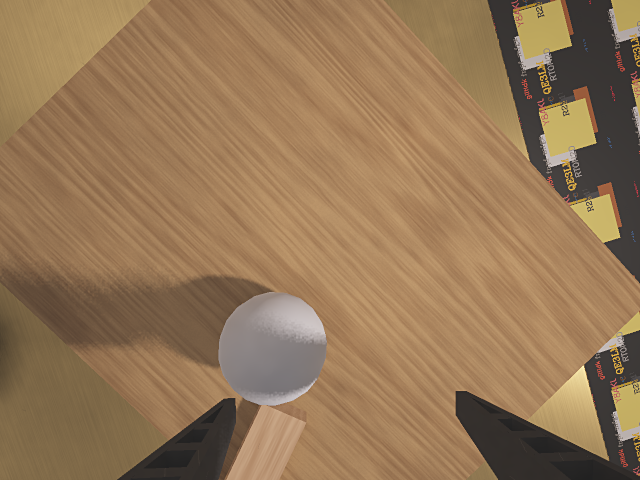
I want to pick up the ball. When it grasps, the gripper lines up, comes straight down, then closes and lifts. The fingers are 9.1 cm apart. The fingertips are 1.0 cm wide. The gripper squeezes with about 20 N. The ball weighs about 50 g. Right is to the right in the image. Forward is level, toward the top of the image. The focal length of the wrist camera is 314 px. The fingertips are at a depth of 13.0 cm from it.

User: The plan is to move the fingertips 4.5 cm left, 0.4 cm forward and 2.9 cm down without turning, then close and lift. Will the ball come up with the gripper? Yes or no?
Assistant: Yes

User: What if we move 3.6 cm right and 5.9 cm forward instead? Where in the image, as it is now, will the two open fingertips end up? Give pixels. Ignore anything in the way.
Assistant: (324, 266) and (542, 263)

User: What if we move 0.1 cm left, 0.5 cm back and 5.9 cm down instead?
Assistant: (257, 361) and (408, 357)

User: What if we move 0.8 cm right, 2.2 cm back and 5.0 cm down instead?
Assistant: (270, 396) and (427, 391)
